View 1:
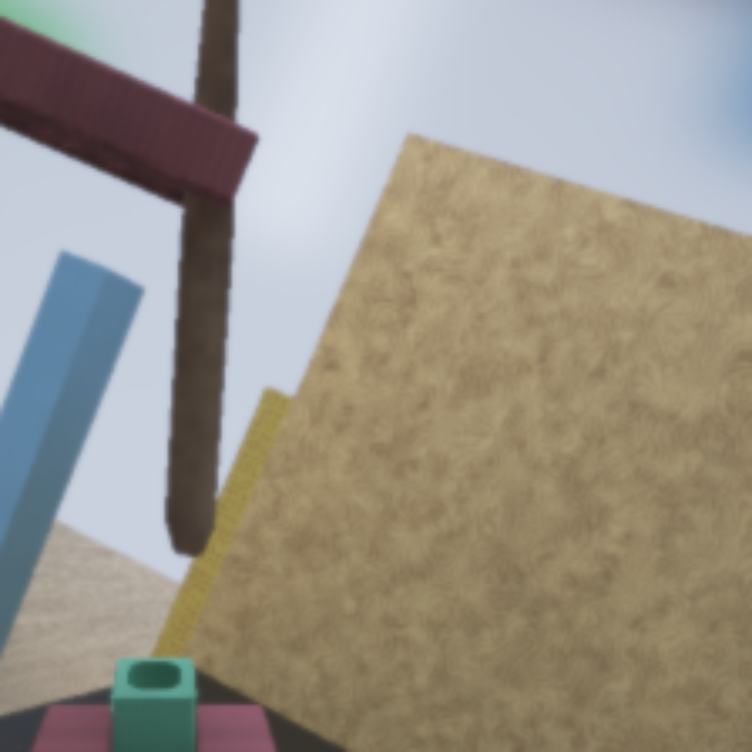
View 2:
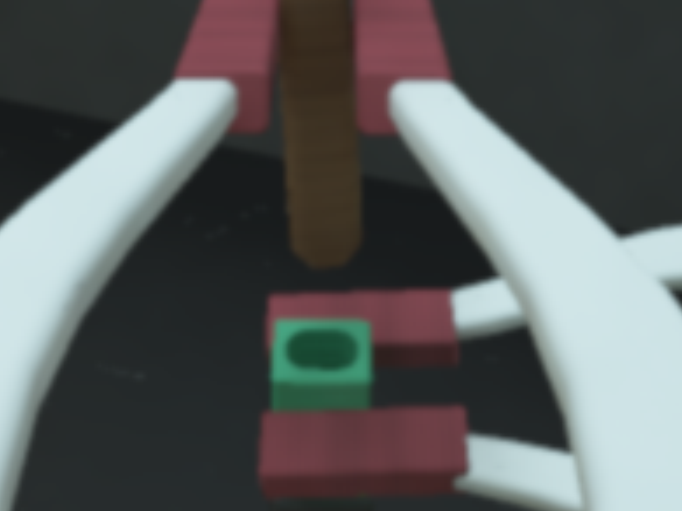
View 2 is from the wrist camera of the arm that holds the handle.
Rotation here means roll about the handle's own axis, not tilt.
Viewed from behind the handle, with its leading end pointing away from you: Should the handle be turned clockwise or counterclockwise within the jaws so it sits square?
clockwise

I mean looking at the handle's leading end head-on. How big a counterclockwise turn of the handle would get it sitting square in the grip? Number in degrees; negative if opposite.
+6.6

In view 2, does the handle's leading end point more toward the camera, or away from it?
away
